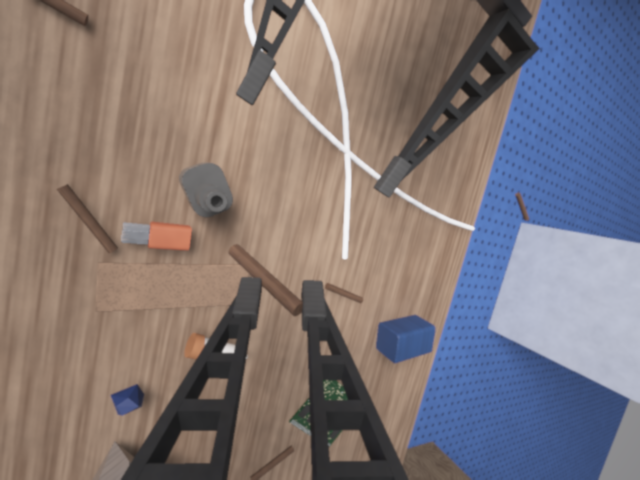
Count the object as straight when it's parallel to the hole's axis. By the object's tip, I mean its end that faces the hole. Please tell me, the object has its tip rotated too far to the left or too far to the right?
Too far to the left.
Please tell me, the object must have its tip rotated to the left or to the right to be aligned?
To the right.
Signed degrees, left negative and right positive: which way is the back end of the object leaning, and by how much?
+17°
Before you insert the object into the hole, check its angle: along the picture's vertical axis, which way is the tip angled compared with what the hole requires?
Up
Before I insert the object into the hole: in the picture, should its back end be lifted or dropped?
Lifted
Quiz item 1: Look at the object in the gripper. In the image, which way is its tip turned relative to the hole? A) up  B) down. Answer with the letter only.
A
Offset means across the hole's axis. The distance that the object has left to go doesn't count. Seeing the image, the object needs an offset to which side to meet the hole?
The right
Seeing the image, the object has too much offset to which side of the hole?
The left
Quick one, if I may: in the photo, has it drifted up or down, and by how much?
Down, 16.6 mm
